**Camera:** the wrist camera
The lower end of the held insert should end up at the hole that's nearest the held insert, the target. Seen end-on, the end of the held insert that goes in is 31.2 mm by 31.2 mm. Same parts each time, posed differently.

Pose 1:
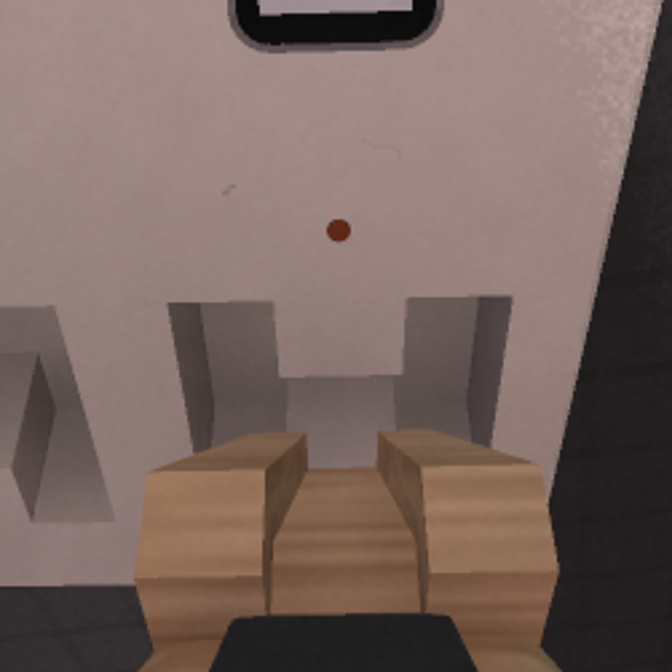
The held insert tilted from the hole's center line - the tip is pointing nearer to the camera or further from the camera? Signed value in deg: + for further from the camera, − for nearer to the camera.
0

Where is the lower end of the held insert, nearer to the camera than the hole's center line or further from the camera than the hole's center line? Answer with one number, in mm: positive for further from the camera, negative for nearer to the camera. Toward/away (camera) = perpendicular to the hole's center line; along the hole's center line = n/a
0.0

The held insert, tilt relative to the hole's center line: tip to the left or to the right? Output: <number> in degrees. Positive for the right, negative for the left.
0

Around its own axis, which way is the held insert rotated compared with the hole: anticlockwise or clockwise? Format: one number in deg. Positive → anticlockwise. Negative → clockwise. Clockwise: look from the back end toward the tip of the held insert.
0
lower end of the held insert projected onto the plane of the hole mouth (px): (341, 421)
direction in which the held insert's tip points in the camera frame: [0.00, -0.80, 0.60]
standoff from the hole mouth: 9.3 mm

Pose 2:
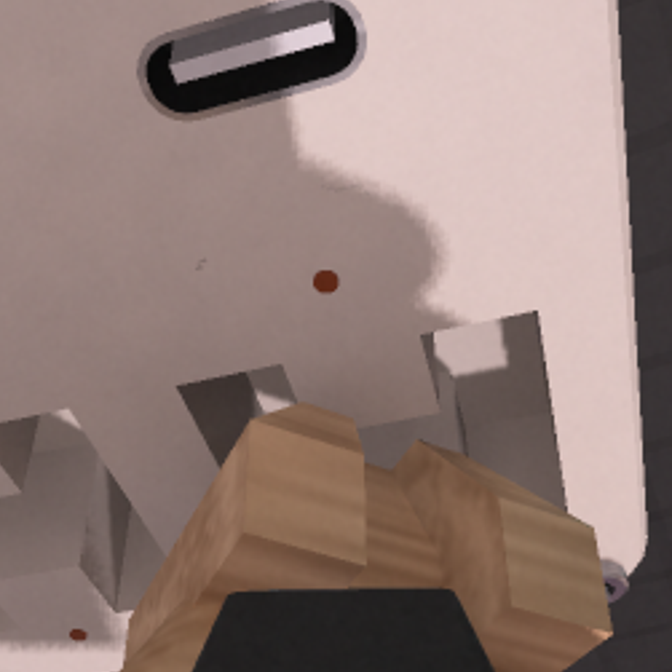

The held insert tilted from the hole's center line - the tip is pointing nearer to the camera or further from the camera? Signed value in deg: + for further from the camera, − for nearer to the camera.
-2

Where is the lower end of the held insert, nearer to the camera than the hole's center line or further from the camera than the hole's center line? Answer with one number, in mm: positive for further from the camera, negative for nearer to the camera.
0.8

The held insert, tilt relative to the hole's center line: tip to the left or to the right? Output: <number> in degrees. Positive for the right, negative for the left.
0

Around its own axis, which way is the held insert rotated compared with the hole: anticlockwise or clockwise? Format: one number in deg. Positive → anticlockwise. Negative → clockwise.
-41
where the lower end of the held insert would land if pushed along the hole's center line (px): (345, 476)
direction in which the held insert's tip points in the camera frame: [0.01, -0.82, 0.58]
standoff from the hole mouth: 0.5 mm

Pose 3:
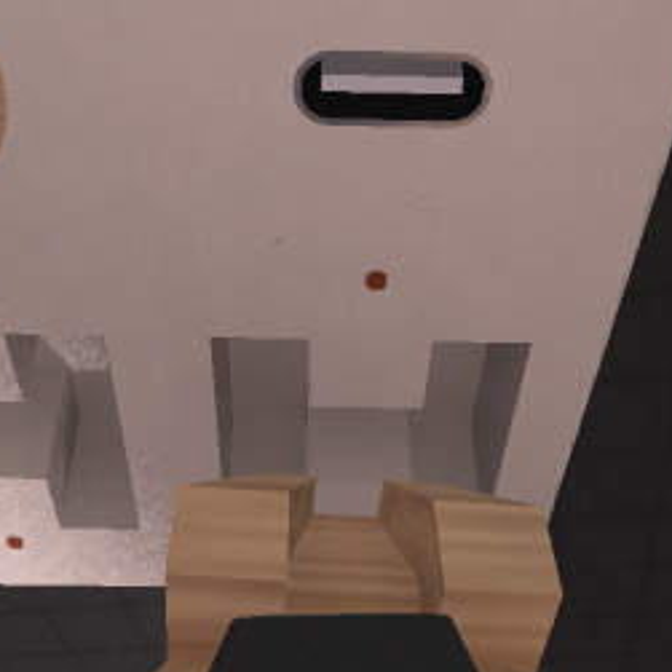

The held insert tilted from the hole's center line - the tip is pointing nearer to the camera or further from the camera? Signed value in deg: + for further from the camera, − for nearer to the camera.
10

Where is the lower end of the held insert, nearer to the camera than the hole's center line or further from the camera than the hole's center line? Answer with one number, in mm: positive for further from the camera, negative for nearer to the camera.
-0.3

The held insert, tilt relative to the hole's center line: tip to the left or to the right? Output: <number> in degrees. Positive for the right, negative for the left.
-1

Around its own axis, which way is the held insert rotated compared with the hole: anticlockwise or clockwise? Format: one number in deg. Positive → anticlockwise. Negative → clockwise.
-3
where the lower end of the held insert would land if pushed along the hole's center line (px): (340, 446)
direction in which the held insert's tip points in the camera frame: [0.00, -0.70, 0.71]
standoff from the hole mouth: 12.7 mm

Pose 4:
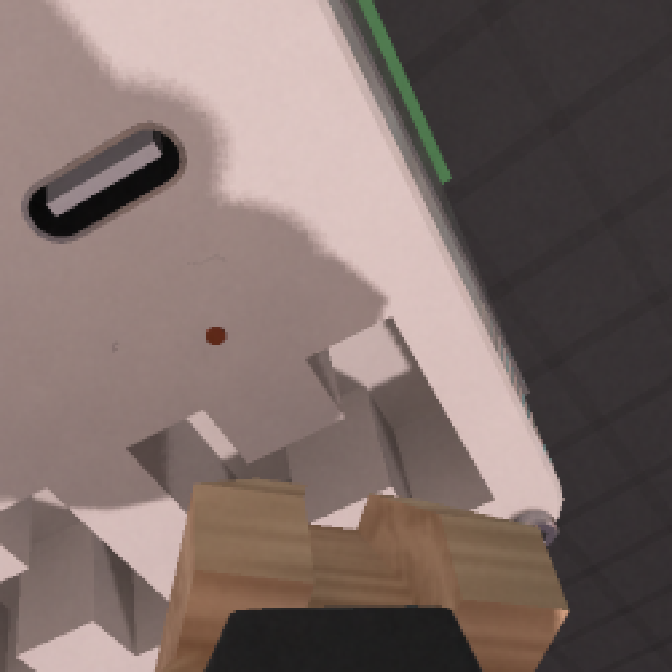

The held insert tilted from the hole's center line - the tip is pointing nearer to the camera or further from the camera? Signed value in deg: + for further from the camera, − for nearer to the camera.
6

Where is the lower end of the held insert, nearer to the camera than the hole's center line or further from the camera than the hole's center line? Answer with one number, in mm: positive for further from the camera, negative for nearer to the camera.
-2.5

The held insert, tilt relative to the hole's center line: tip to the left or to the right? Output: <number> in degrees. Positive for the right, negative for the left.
2

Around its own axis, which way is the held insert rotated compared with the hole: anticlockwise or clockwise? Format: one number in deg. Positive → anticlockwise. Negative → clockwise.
-41
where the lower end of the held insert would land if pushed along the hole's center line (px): (302, 463)
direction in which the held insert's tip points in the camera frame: [-0.09, -0.68, 0.72]
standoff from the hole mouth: 12.9 mm

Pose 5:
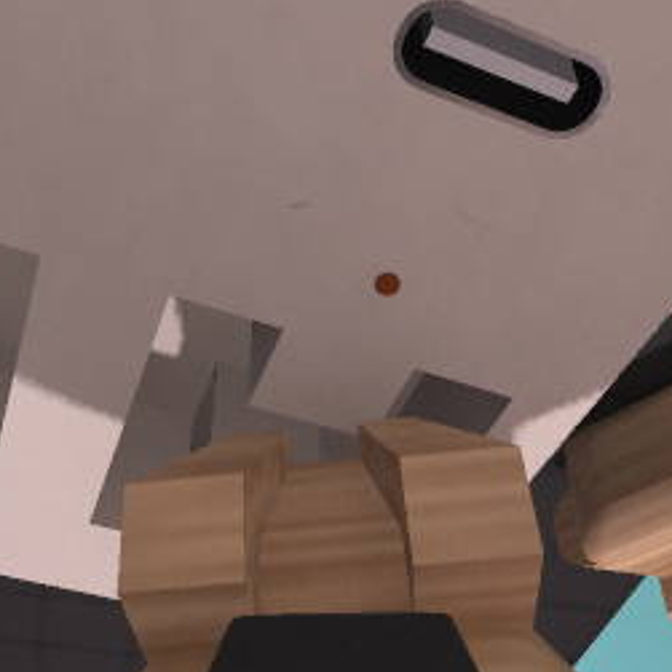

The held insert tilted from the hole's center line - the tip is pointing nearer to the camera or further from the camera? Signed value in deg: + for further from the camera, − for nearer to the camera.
-1

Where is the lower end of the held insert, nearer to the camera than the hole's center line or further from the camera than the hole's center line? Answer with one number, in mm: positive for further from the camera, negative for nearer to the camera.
1.7

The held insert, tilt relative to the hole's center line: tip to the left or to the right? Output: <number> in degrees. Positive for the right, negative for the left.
-3

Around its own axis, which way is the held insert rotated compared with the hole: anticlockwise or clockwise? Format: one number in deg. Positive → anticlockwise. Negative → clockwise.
27
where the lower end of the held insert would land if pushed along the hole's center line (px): (328, 477)
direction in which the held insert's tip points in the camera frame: [-0.05, -0.81, 0.59]
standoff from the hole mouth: 0.7 mm

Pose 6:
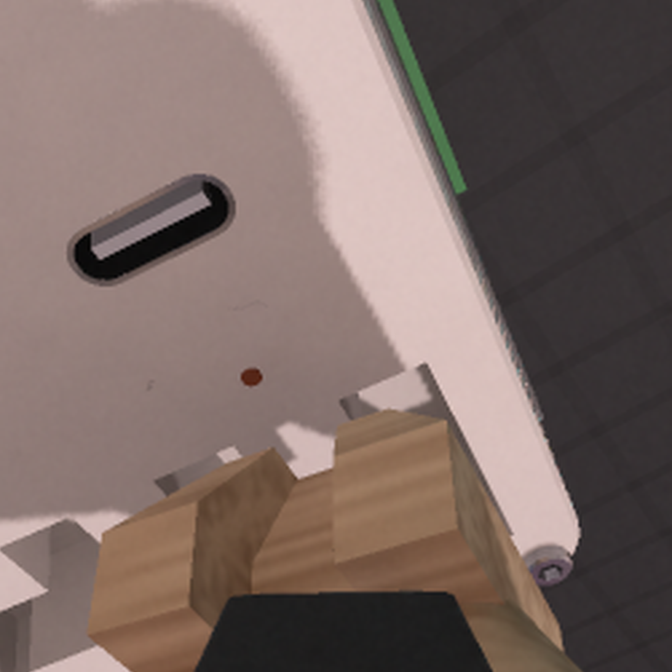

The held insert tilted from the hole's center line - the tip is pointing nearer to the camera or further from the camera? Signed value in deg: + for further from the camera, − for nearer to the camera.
-1

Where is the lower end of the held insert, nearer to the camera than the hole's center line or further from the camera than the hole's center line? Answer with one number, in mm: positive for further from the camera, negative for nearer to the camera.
-14.5

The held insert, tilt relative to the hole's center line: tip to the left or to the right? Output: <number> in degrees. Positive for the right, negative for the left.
8

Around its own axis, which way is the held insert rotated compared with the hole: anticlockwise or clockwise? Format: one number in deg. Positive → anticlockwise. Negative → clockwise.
1
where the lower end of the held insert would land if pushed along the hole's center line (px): (328, 418)
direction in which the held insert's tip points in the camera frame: [0.00, -0.80, 0.60]
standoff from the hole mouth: 9.9 mm

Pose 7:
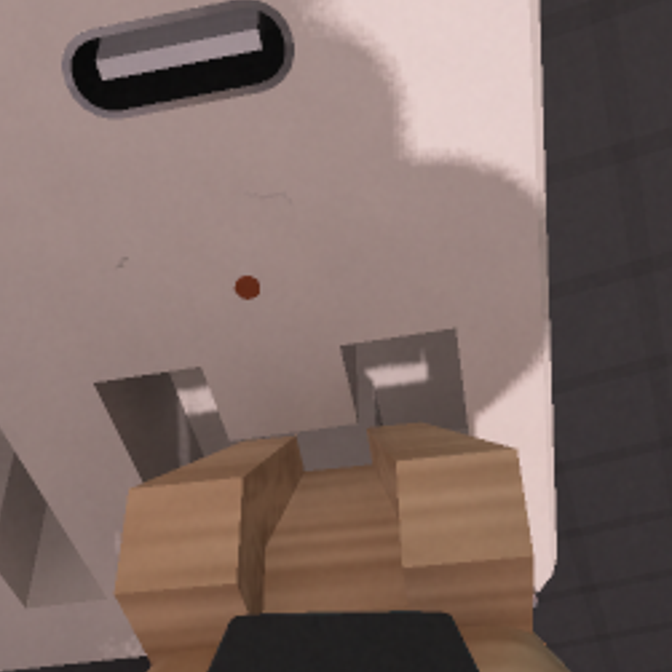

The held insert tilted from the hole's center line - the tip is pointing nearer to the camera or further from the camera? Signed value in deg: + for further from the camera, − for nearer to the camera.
0

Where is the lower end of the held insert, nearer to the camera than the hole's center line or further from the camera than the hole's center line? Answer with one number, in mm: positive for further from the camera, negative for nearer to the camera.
1.7

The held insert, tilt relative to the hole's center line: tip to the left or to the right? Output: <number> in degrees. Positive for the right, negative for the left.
0

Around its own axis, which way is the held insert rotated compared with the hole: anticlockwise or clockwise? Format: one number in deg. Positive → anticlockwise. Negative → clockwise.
-2
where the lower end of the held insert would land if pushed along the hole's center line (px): (342, 488)
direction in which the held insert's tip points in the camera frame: [0.00, -0.80, 0.60]
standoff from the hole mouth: 0.1 mm

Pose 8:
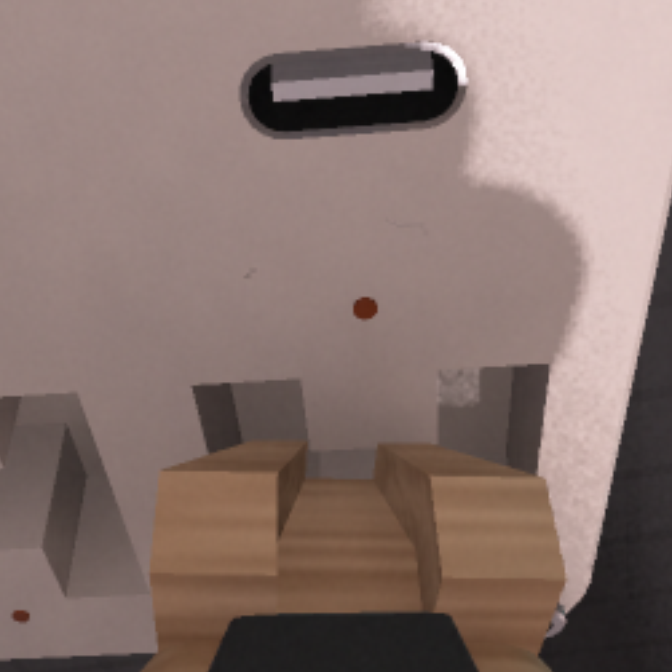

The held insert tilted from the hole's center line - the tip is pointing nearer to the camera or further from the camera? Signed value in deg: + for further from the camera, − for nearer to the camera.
2

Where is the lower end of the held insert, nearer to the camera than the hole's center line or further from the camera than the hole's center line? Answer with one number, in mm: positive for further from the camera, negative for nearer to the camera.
-0.3

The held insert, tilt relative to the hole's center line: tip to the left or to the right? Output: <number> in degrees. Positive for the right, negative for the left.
-1

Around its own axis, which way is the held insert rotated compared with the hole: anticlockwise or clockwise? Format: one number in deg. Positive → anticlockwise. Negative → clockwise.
-8
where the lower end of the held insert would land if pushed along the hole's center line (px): (336, 490)
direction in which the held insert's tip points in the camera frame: [-0.02, -0.78, 0.63]
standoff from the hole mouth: 1.3 mm
